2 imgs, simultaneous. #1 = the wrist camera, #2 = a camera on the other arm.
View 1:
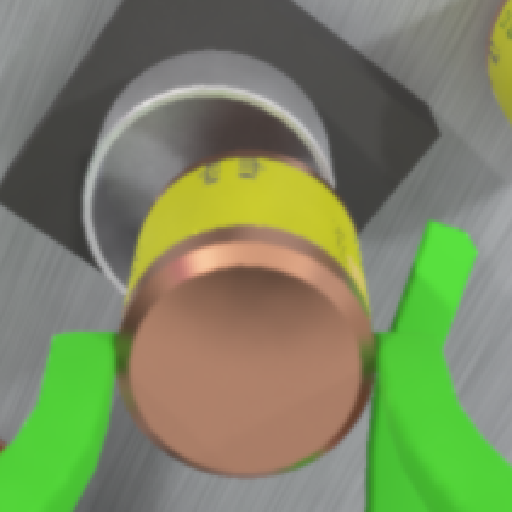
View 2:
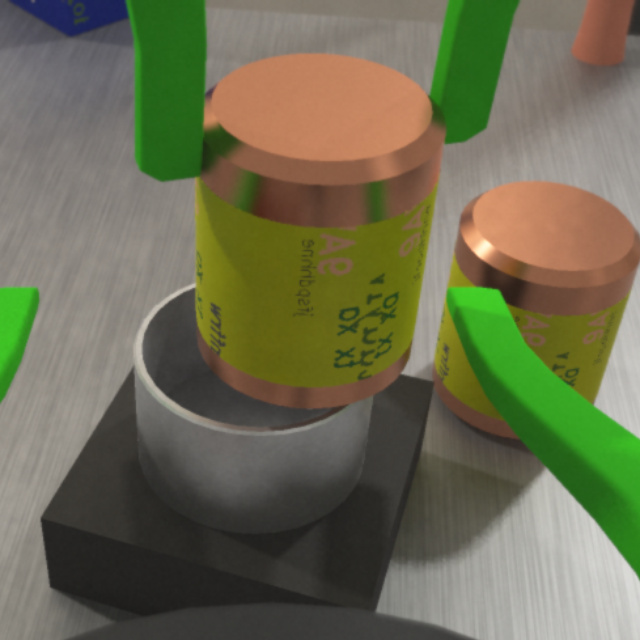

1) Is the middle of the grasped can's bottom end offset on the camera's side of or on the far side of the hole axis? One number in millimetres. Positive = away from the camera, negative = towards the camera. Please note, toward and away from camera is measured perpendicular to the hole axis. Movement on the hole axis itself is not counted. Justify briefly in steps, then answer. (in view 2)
View 2: leading end at x=303, y=343, hole at x=255, y=346
View 1: leading end at x=248, y=251, hole at x=209, y=213
Let g be the gap along the axis, d the offset away from view 2's camera, and s the offset to the right in view 2
s ≈ 7.1 mm
In view 2 it looks 0.7 mm out along the axis: 0.76 g + 0.65 d - 0.02 s = 0.7
In view 1 it looks 4.9 mm out along the axis: 0.34 g - 0.9 d + 0.27 s = 4.9
Solving: g = 3.0 mm, d = -2.2 mm
=> -2.2
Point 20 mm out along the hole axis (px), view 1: x=204, y=264
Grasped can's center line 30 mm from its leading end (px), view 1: x=246, y=338
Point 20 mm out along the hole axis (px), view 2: x=260, y=238
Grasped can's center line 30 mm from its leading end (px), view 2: x=316, y=170
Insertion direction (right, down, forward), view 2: [-0.02, 0.77, 0.64]
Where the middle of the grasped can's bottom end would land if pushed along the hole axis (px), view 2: x=301, y=358
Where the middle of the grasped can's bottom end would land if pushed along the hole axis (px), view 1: x=248, y=243
